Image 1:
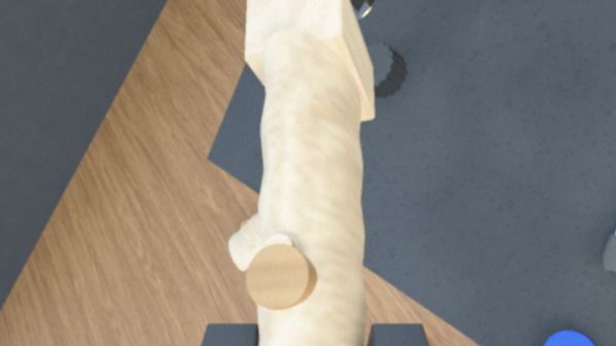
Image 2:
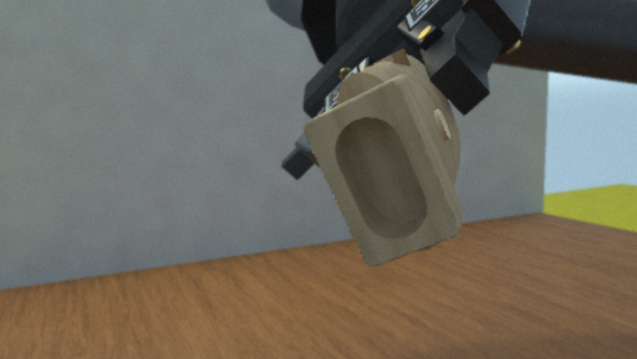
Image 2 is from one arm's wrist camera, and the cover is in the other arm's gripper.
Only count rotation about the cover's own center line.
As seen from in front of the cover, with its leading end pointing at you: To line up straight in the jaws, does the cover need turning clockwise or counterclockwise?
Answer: Counterclockwise

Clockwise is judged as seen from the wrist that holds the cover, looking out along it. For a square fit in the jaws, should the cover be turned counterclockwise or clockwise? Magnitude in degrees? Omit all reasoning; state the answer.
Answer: 18 degrees clockwise

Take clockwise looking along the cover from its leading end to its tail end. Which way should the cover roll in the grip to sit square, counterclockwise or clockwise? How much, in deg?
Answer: 18 degrees counterclockwise

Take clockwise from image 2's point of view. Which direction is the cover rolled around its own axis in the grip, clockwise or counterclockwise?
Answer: Clockwise
